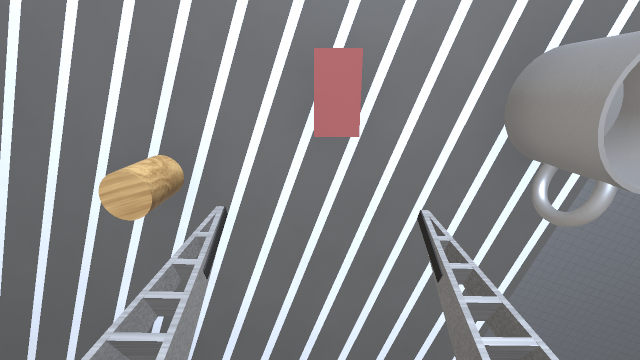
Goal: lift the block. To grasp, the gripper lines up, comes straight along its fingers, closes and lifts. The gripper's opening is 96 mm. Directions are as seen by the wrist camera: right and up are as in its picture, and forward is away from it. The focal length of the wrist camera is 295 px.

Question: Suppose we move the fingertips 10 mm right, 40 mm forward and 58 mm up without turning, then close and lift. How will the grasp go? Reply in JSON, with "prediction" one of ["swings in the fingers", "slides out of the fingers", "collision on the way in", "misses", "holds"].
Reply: {"prediction": "misses"}

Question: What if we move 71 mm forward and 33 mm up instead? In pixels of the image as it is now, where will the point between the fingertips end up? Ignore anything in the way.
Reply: [322, 157]
